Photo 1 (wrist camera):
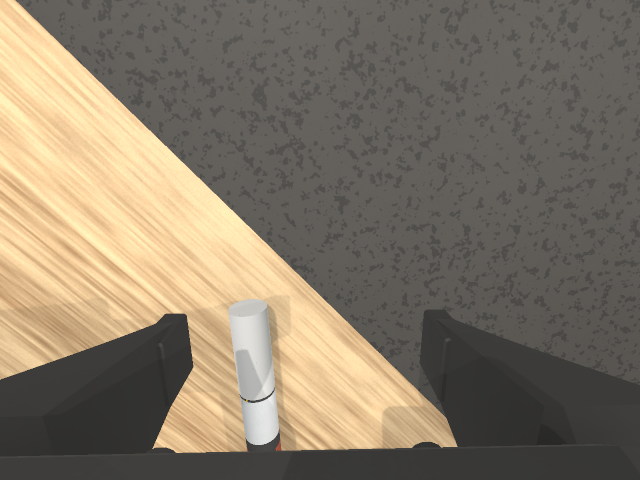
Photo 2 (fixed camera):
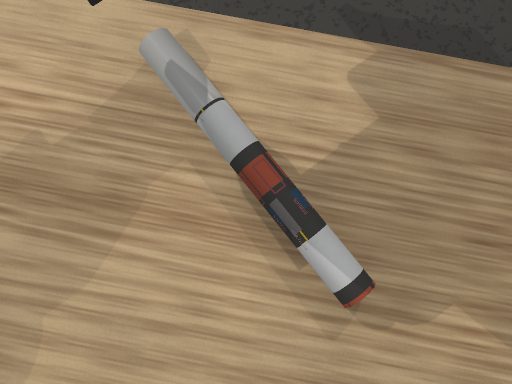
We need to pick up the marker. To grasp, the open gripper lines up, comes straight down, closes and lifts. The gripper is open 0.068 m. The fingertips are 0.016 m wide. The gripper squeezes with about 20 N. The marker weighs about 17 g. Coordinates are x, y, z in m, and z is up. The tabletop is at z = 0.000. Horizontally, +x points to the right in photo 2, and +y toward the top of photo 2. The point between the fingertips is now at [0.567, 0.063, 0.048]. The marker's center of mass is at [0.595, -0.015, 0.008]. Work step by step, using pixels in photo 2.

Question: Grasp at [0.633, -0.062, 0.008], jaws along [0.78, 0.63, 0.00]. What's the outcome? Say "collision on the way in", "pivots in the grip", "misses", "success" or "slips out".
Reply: Open fingertips: [280, 330] and [406, 225]
Their height above the table: 0.008 m
Way in: clear.
The fingers overlap it by 0.009 m from their tips.
Width at the pads: 0.015 m
Once gripped, the pads press on it head-on.
Weight: about 17 g
Center of mass: [252, 162], 0.061 m horizontally from the middle of where it's gripped
The pads can hold that.
Answer: success
